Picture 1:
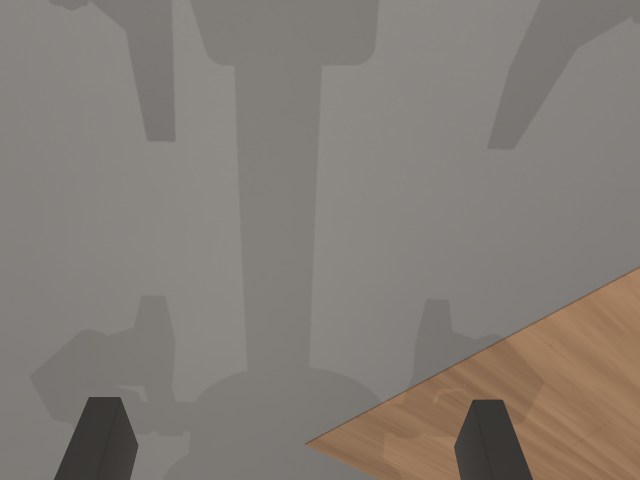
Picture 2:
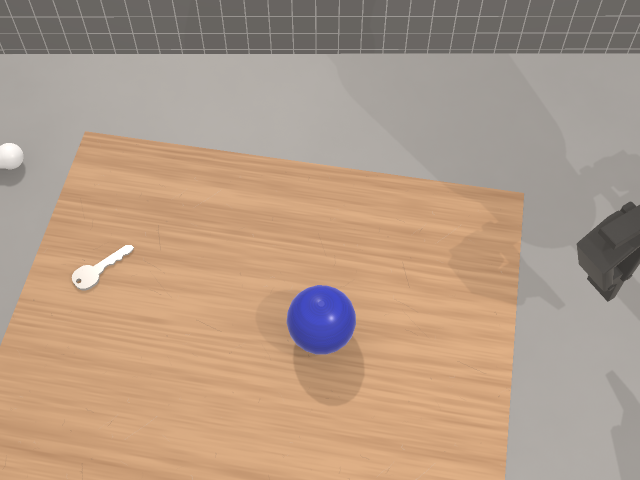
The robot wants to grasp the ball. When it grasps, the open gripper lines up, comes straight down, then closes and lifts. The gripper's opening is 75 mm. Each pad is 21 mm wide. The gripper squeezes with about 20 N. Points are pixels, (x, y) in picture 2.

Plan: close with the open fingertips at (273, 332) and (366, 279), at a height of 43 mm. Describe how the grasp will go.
It slips out of the fingers as they lift.
